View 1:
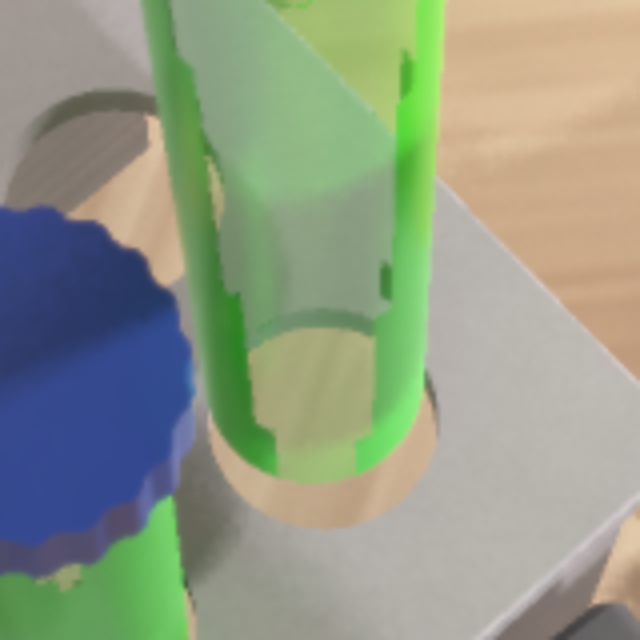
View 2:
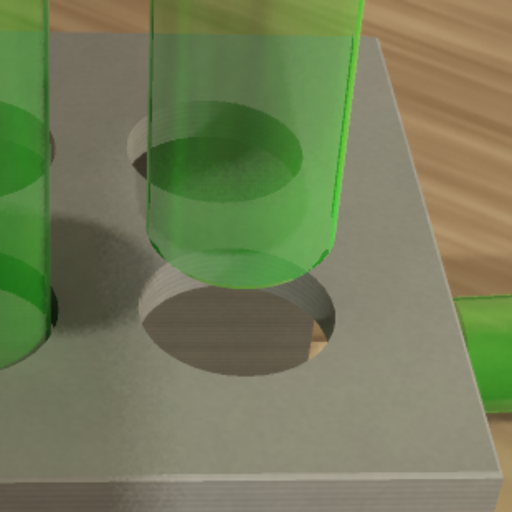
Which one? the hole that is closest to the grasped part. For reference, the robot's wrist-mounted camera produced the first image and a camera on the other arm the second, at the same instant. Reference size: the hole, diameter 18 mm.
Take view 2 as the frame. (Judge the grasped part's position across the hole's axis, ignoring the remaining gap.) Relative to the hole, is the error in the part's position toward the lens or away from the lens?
Away from the lens
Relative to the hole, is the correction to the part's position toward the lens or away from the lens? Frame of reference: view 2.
Toward the lens
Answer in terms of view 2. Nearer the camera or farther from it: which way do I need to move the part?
Nearer the camera.
